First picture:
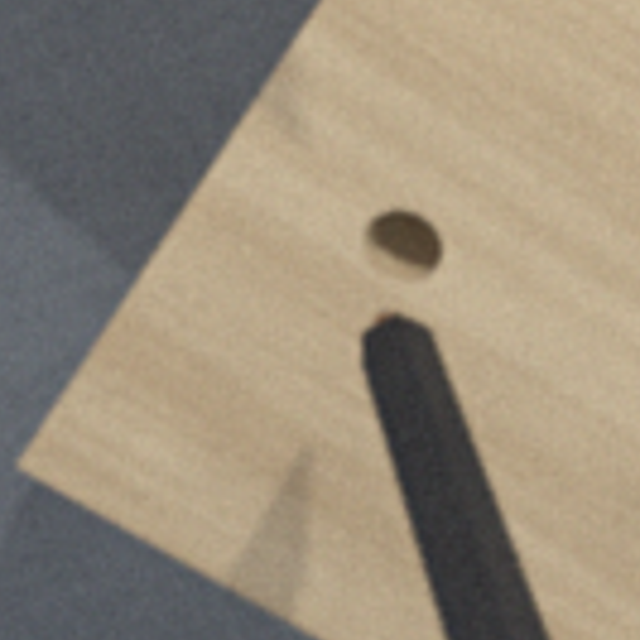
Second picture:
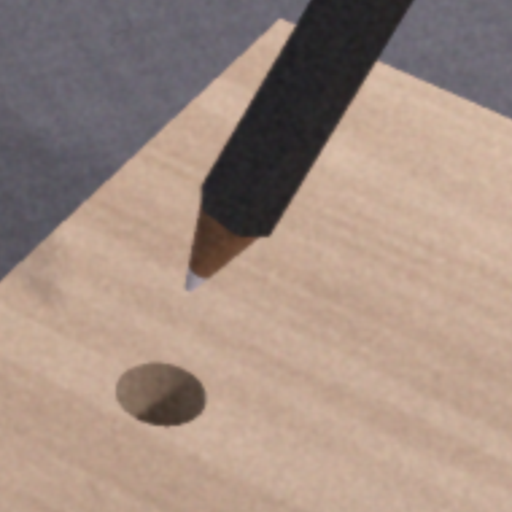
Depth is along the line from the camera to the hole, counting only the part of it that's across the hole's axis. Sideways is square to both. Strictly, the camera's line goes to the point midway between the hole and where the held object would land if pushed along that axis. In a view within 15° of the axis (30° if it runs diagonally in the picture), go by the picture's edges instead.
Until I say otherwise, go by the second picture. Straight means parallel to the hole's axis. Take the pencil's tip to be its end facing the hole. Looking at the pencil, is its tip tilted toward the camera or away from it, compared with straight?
toward
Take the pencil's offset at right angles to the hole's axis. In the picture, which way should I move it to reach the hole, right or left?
left
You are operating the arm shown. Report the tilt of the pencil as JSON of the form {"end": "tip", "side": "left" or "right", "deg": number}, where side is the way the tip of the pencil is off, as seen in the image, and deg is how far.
{"end": "tip", "side": "left", "deg": 19.5}
